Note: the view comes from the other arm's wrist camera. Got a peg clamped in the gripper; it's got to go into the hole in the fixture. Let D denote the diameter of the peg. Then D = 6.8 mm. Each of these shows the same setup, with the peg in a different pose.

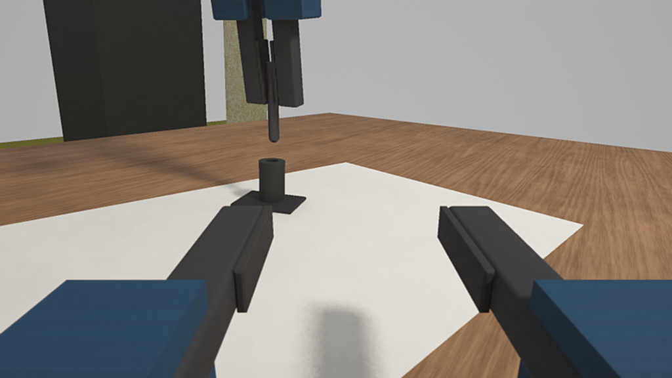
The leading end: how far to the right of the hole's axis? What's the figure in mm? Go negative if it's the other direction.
+1.4
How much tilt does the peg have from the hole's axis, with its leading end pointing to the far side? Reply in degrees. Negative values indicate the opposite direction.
+8.4
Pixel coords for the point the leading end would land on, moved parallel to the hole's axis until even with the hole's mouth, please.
(274, 160)
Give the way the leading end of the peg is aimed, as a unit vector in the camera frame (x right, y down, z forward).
[-0.04, 0.91, 0.42]

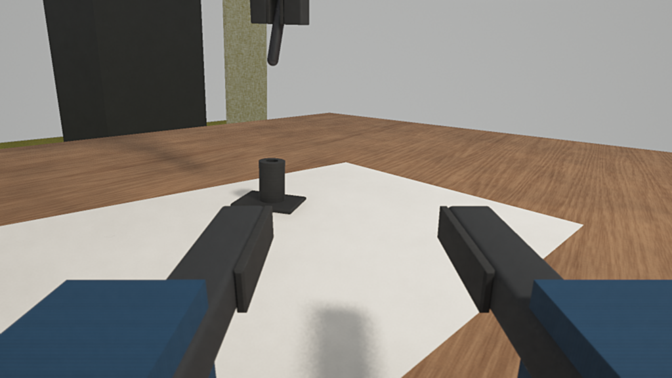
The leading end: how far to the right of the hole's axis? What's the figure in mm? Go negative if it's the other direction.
-0.1
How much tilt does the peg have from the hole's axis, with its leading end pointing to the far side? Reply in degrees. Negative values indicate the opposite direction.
-6.1
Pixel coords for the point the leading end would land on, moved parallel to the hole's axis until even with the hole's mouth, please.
(271, 160)
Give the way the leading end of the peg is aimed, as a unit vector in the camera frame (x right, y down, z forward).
[-0.18, 0.97, 0.15]

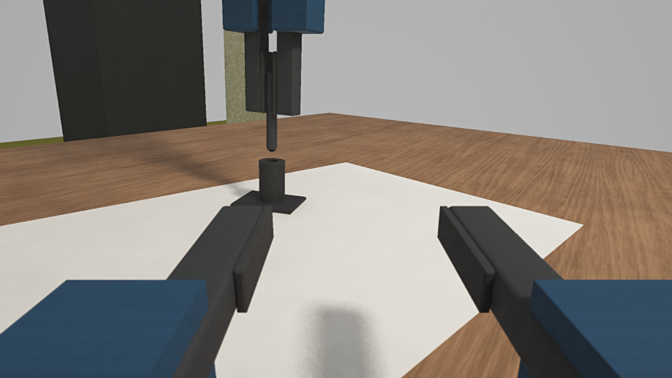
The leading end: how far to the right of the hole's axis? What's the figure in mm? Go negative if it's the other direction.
-0.1
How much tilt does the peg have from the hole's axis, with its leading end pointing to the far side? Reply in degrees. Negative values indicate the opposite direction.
0.0
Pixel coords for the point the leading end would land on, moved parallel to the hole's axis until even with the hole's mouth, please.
(271, 160)
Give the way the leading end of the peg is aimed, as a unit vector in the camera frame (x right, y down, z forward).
[-0.05, 0.96, 0.28]

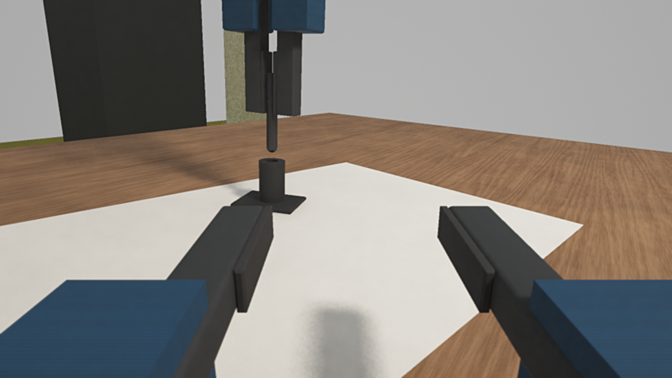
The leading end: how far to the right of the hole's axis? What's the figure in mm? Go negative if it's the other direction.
0.0
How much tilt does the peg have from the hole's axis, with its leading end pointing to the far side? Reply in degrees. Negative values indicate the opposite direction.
0.0
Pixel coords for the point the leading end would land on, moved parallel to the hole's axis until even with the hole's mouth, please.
(272, 160)
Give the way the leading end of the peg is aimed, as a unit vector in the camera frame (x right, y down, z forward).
[-0.05, 0.96, 0.28]

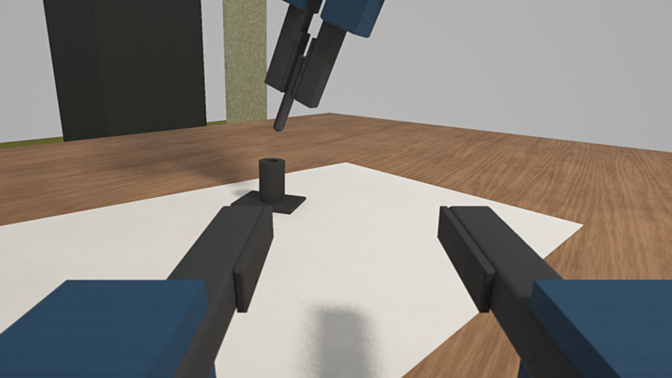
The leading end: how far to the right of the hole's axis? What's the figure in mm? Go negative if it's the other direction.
+3.0
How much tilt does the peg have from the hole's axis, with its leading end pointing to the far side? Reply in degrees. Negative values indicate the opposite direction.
+11.6
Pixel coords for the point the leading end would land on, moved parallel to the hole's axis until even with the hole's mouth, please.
(276, 160)
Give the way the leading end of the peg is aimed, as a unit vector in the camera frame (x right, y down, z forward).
[-0.38, 0.84, 0.40]

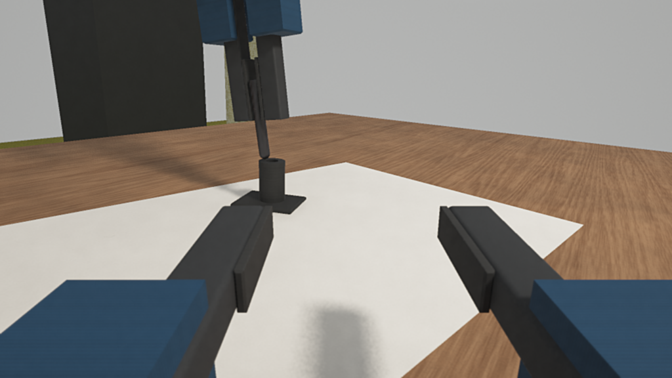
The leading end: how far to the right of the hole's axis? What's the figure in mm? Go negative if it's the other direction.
-4.2
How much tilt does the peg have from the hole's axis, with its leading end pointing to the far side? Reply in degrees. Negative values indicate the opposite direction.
+0.4
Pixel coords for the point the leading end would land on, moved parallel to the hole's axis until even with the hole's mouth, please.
(265, 161)
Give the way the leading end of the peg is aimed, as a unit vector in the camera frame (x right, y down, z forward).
[0.07, 0.95, 0.31]

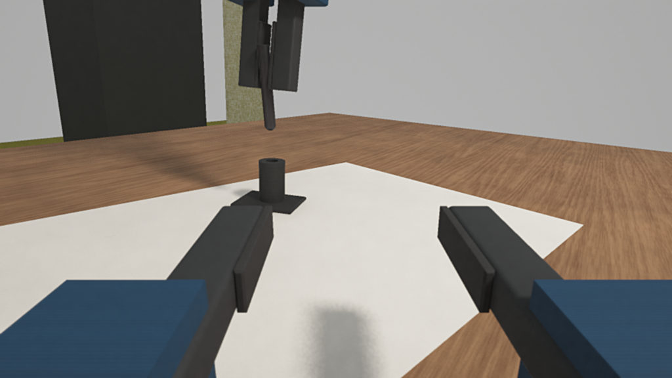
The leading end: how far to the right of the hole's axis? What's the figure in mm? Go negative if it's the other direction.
-0.8
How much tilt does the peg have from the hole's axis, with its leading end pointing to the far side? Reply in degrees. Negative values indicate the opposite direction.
+4.9
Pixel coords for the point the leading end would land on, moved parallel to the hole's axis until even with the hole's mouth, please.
(270, 164)
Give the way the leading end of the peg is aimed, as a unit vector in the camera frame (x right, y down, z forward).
[0.03, 0.93, 0.37]

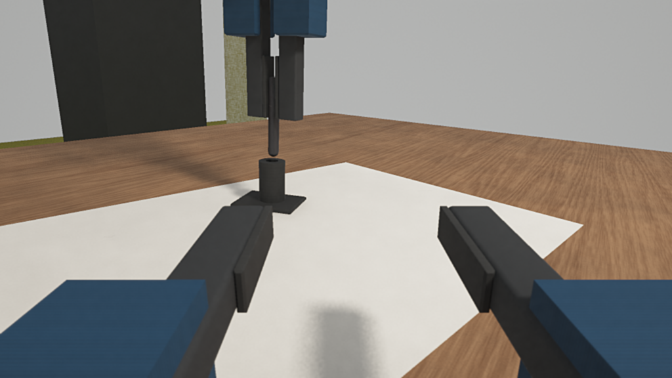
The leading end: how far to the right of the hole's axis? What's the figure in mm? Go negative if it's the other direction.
+0.8
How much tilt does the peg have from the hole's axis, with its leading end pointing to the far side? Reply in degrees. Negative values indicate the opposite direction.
+0.5
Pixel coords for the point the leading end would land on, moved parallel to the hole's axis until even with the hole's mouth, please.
(273, 161)
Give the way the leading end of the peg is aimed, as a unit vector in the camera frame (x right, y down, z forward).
[-0.06, 0.96, 0.29]
